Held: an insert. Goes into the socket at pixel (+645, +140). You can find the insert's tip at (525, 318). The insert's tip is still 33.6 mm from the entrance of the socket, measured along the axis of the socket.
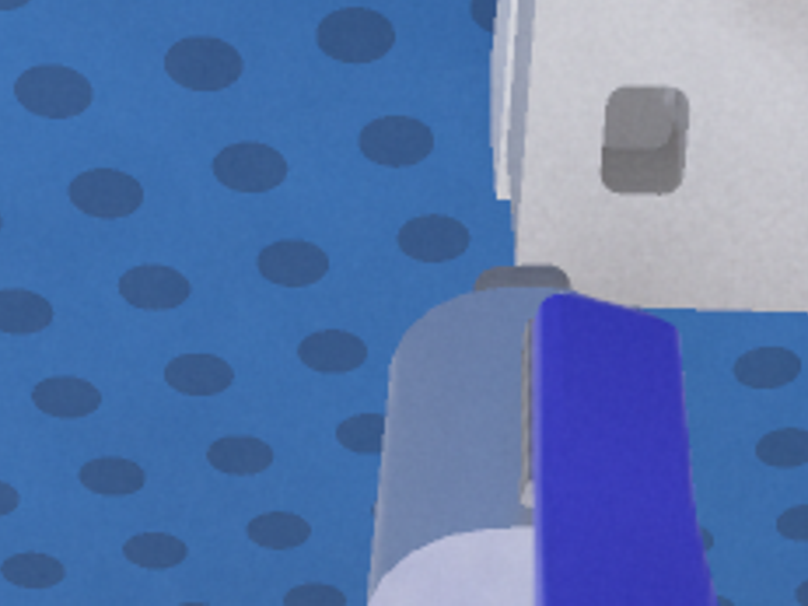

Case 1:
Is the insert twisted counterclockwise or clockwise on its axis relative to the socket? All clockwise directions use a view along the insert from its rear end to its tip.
Counterclockwise
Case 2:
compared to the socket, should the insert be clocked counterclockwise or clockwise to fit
clockwise
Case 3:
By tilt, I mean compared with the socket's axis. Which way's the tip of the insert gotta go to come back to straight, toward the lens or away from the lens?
Away
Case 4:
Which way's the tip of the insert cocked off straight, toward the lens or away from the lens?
Toward
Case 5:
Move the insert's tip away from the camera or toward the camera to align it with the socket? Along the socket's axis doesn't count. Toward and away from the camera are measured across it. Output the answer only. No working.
Away
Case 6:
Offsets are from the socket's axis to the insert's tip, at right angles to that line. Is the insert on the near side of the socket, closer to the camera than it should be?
Yes
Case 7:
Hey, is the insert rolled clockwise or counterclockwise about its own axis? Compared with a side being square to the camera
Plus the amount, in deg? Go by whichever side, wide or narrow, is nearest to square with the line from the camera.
Counterclockwise, 4 degrees
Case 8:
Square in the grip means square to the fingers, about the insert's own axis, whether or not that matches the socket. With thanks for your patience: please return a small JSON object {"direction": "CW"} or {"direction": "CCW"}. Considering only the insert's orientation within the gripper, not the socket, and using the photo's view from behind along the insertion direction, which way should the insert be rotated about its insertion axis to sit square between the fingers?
{"direction": "CW"}
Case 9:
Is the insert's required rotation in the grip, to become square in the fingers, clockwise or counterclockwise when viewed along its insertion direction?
Clockwise
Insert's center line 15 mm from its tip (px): (523, 459)
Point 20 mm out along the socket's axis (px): (670, 246)
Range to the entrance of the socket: 20.3 cm
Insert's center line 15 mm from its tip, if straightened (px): (536, 431)
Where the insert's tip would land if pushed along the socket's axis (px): (506, 126)
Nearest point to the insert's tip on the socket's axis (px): (692, 333)
